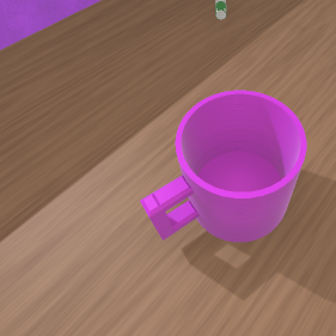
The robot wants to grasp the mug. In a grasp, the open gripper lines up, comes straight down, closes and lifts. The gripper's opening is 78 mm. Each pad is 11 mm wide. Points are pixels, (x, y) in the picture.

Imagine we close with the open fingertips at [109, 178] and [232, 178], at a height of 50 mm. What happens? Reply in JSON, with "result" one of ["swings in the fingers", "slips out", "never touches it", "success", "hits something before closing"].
{"result": "success"}
